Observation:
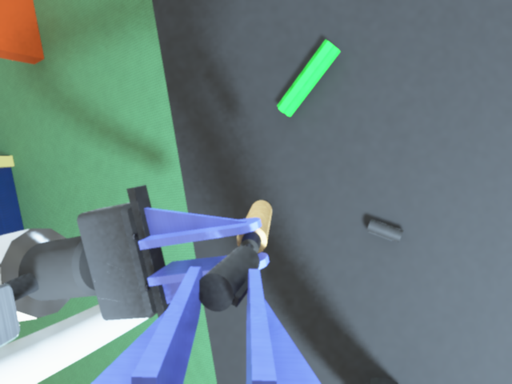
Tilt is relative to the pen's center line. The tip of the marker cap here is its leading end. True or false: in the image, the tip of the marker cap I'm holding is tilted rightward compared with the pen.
True
